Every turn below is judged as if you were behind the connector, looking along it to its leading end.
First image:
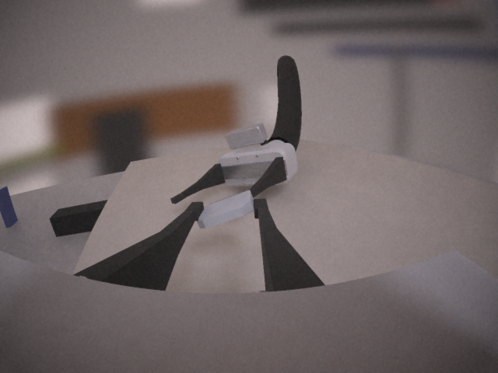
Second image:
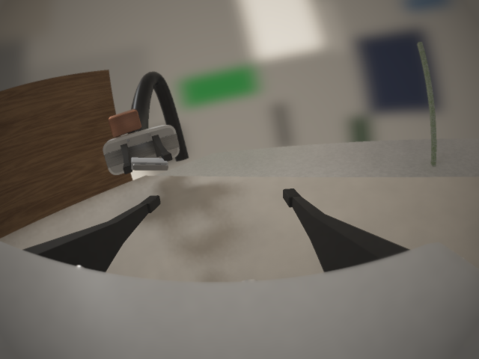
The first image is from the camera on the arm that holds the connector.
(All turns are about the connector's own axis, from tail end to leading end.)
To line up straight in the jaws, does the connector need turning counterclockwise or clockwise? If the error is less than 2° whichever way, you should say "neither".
Clockwise
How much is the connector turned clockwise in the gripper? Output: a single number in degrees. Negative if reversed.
-17
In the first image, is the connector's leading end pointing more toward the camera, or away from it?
Away
